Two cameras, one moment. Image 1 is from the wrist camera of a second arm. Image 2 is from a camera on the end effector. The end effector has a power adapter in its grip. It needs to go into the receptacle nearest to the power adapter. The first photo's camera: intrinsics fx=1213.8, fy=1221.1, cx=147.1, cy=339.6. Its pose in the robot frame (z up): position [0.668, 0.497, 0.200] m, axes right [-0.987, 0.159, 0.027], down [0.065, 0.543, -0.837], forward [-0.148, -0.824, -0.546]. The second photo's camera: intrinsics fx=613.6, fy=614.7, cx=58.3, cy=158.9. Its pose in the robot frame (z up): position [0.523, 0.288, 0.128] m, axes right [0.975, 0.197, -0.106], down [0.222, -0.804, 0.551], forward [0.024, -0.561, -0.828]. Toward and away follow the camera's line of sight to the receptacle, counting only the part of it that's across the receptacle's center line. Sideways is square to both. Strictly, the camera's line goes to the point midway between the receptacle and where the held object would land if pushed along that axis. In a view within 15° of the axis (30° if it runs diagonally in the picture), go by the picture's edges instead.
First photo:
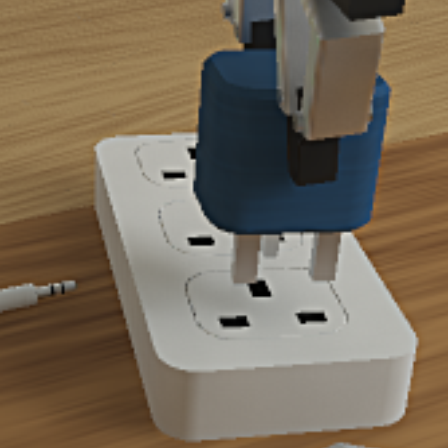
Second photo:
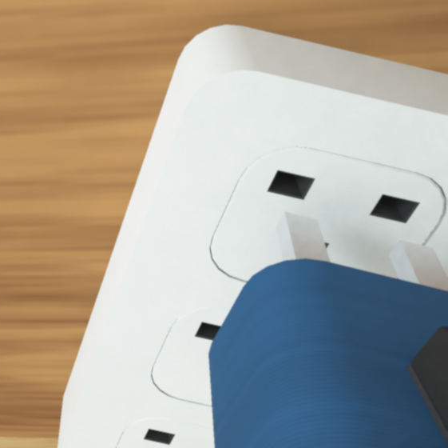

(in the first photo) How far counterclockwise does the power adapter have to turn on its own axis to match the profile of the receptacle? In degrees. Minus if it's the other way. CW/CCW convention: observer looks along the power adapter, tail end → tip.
0
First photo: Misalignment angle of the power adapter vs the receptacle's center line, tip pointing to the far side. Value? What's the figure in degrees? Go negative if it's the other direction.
-3
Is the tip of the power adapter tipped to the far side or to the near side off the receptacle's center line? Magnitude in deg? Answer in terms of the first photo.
3° to the near side
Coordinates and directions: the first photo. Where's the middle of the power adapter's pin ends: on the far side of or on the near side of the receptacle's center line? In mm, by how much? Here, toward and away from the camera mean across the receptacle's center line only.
0.5 mm to the far side
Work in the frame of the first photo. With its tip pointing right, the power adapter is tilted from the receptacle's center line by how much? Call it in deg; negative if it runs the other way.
-1
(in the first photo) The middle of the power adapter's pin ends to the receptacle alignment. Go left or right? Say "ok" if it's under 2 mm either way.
ok
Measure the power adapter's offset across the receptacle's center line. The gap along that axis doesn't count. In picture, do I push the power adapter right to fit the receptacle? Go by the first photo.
No
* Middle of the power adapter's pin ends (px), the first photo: [273, 264]
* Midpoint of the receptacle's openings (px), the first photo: [264, 301]
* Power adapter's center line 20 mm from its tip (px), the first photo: [281, 197]
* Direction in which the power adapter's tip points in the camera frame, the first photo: [-0.05, 0.86, 0.51]
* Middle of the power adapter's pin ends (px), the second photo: [329, 269]
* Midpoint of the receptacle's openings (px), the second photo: [322, 231]
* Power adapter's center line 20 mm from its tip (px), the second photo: [354, 354]
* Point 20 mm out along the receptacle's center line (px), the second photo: [349, 301]
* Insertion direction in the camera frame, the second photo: [0.11, -0.55, 0.83]
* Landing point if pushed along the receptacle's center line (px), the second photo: [315, 230]
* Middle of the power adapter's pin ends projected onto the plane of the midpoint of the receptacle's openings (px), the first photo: [270, 301]
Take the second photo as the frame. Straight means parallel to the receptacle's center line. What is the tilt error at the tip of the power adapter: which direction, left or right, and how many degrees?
Right, 3°
